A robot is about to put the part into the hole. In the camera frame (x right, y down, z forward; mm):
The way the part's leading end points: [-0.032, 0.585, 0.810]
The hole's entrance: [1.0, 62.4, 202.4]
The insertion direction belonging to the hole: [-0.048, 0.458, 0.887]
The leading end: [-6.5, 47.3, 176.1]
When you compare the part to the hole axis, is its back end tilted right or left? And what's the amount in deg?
left, 1°
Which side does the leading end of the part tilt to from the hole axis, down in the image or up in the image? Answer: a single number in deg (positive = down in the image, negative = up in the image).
9
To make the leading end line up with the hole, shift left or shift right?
right
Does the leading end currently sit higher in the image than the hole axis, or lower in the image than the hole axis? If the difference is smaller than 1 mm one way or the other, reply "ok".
higher
